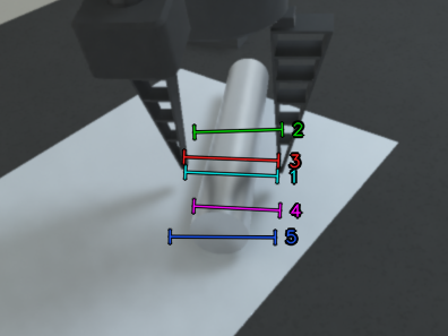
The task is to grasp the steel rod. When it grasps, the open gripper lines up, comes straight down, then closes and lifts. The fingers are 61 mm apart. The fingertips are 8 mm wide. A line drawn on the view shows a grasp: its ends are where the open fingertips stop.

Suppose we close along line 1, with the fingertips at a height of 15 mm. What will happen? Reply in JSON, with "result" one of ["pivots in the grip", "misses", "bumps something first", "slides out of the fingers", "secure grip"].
{"result": "pivots in the grip"}
